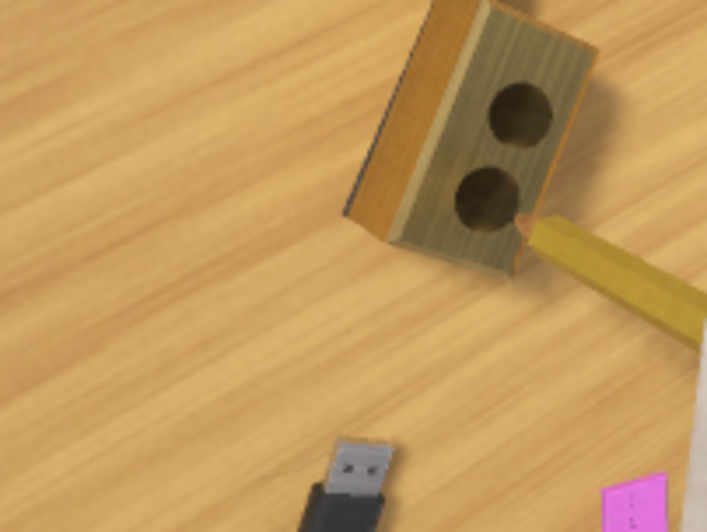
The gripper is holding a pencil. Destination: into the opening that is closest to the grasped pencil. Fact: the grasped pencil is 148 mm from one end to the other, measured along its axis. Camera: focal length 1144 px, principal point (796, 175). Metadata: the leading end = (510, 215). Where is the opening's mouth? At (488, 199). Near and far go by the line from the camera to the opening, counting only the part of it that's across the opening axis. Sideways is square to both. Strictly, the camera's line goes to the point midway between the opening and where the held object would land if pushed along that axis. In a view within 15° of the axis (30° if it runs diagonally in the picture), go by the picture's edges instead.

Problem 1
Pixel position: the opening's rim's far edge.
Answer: (516, 213)

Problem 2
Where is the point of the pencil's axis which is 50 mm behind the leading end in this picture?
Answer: (640, 288)

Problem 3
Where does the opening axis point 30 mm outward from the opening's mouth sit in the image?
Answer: (547, 228)

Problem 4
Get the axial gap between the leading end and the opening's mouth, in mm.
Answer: 3.7 mm

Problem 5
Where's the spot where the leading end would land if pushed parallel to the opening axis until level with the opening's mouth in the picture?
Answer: (504, 212)

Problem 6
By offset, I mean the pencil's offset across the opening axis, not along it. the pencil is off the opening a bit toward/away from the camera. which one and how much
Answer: away, 4.4 mm

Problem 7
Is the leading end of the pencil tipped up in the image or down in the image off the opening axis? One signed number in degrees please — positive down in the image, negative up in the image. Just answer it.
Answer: -2

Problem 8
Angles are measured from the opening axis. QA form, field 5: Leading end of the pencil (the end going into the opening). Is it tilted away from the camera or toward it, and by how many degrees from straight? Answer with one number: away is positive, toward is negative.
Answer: -5°

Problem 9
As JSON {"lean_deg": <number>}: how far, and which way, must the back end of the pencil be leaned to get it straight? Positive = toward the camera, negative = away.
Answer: {"lean_deg": 5}
